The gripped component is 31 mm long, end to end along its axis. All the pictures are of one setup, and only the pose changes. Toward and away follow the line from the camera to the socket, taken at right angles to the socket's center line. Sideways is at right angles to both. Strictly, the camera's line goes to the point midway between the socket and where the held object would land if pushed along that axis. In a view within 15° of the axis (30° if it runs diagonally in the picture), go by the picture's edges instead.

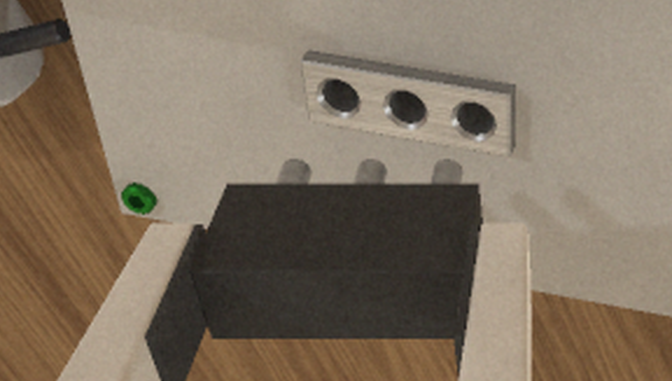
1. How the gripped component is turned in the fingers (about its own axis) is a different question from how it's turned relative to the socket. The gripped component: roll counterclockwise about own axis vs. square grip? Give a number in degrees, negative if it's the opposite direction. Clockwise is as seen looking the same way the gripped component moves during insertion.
0
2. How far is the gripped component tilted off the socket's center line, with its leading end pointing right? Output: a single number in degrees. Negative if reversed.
-10
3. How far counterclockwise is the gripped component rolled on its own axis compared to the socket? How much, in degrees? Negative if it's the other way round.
3
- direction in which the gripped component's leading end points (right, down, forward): [0.00, -0.63, 0.77]

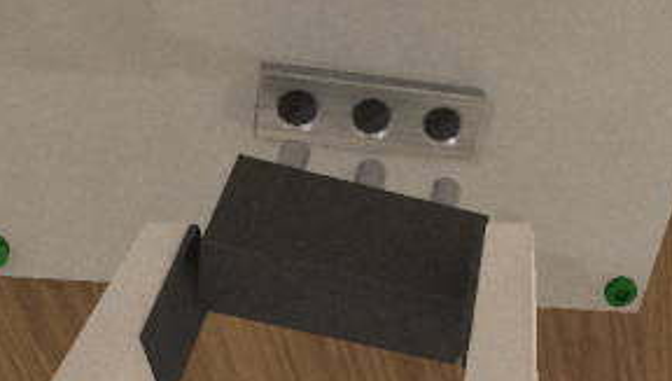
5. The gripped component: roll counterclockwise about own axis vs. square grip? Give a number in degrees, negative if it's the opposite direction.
-18
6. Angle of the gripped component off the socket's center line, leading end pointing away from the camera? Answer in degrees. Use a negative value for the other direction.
-4
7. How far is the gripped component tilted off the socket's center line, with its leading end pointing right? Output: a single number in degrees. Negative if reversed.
15
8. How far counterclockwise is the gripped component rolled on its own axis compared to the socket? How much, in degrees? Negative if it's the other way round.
-2
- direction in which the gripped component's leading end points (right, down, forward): [0.00, -0.63, 0.77]

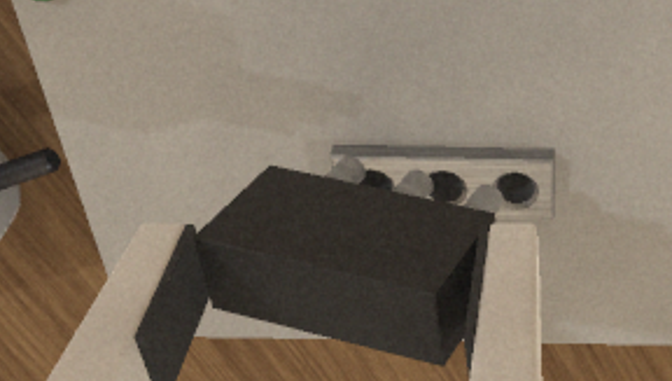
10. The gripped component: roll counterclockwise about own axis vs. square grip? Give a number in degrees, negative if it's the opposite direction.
-1
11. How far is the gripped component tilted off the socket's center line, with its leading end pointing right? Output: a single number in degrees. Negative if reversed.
19
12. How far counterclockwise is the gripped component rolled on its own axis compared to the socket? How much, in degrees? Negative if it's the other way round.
1
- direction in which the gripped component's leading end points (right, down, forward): [0.32, -0.56, 0.76]

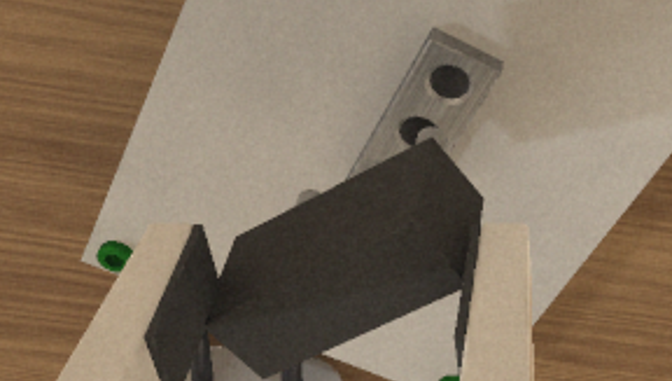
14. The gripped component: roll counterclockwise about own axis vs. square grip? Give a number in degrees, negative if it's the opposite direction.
30
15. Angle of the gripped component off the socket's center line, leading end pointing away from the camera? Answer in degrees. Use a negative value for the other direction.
2
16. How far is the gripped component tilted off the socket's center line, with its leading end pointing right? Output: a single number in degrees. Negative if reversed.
0
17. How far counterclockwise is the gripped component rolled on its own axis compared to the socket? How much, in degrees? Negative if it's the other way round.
-28
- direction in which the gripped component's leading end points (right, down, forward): [0.00, -0.63, 0.77]

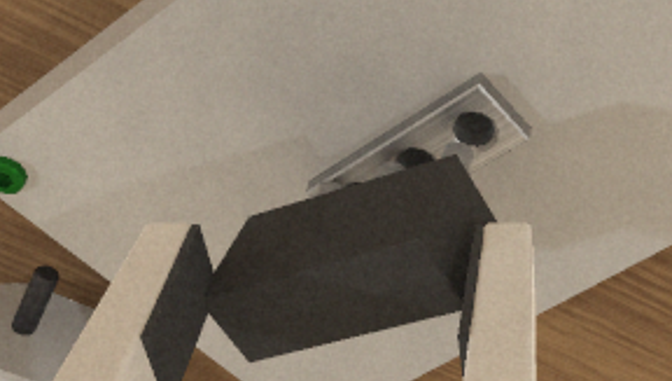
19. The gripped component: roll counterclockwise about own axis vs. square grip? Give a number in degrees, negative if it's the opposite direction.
24
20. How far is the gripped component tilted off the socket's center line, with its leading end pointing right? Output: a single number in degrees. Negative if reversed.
8
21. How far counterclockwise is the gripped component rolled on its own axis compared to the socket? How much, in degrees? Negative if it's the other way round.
-11
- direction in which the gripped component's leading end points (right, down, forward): [0.14, -0.62, 0.78]

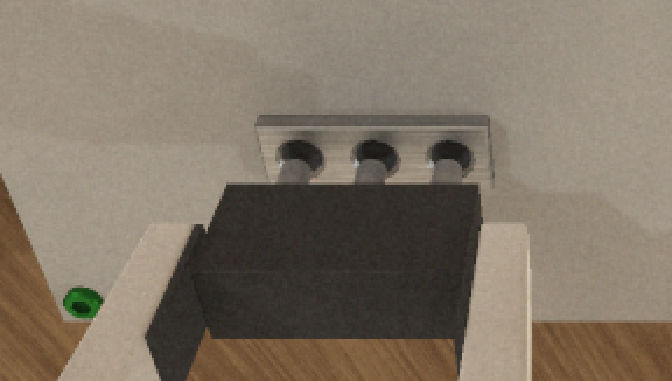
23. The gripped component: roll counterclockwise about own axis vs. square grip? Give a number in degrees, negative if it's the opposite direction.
0
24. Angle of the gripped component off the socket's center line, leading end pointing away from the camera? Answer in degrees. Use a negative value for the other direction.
0
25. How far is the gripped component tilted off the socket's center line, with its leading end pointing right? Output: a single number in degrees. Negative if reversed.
0
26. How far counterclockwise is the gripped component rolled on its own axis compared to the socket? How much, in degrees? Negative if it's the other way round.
0
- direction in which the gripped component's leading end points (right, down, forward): [0.00, -0.63, 0.77]

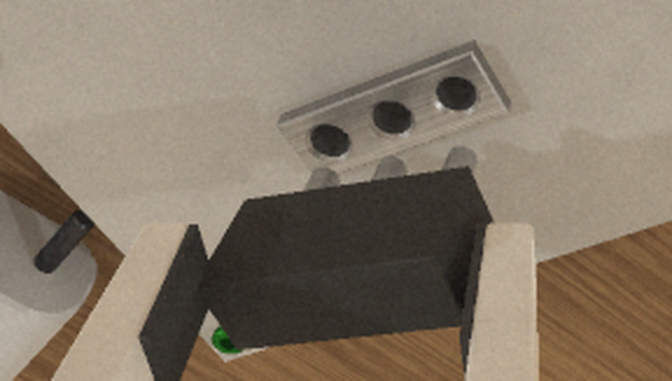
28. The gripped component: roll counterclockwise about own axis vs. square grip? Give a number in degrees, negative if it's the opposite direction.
16
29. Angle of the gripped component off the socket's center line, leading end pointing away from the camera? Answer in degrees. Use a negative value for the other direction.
-3
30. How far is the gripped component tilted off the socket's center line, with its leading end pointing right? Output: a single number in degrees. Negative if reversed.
5
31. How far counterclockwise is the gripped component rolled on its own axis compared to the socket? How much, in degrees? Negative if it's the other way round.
-8
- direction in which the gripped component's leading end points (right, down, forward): [0.13, -0.65, 0.75]
